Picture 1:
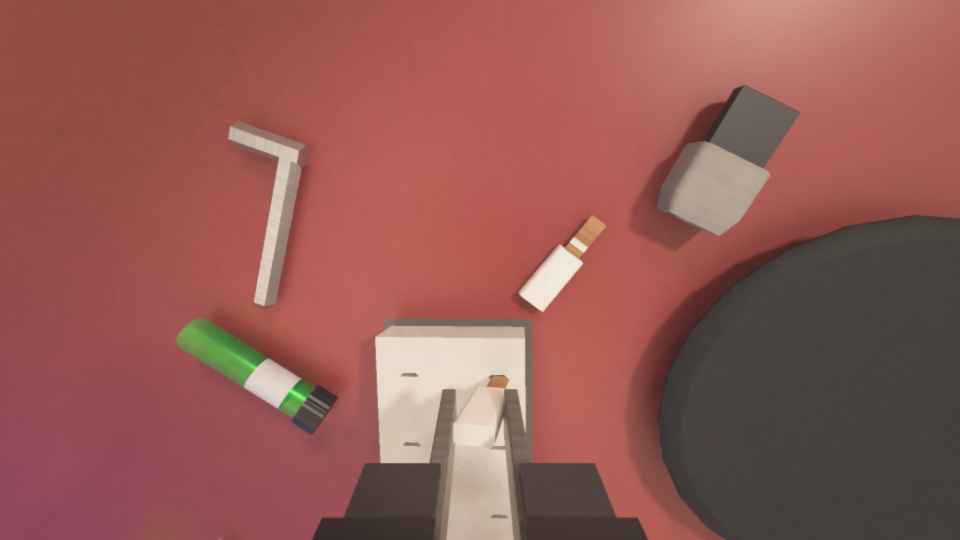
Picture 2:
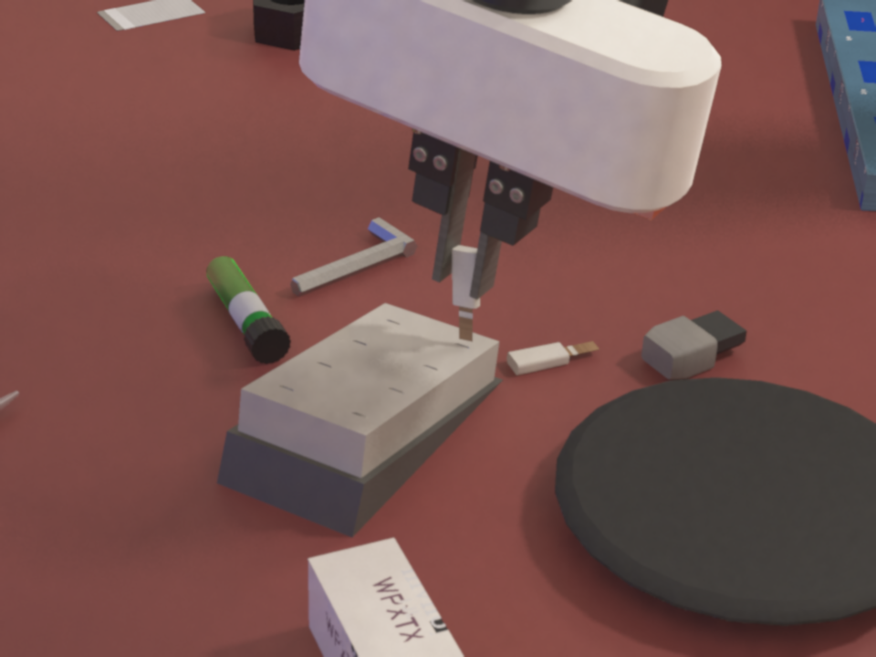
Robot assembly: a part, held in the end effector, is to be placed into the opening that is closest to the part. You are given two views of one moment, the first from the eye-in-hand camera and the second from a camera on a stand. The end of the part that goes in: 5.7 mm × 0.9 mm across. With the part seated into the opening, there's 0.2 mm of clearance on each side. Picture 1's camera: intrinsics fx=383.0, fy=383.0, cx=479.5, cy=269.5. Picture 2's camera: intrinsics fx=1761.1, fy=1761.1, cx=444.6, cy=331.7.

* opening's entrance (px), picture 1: [497, 376]
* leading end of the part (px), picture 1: [500, 377]
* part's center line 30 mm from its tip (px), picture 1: [477, 425]
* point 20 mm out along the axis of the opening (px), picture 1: [493, 404]
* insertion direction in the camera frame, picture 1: [0.10, -0.09, 0.99]
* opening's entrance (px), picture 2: [462, 345]
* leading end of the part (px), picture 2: [466, 340]
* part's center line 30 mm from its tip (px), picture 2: [466, 261]
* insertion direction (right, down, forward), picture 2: [-0.12, 0.90, 0.42]
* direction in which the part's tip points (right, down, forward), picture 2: [0.00, 0.93, 0.37]
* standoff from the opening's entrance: 2.2 mm
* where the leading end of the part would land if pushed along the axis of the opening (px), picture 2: [465, 345]
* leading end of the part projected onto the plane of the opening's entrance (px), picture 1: [500, 374]
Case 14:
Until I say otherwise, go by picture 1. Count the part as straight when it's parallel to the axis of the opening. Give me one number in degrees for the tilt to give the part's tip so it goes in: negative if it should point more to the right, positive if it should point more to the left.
+7°
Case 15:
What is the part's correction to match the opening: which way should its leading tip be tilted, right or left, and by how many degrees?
Left, 7 degrees
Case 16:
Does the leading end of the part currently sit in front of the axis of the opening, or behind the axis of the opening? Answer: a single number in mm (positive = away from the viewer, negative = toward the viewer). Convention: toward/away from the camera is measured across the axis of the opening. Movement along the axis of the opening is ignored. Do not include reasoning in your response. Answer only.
-0.8
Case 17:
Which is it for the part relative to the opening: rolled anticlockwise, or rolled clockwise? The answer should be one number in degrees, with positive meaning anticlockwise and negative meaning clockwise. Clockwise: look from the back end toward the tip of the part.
-1
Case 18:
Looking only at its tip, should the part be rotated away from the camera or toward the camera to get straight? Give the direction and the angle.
Away from the camera, 2°
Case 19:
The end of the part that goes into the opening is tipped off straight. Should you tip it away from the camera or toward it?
away
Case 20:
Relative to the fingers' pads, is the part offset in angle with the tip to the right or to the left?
right
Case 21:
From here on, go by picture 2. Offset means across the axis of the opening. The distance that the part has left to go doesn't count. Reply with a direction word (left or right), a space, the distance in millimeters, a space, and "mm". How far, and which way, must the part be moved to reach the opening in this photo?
left 1.1 mm
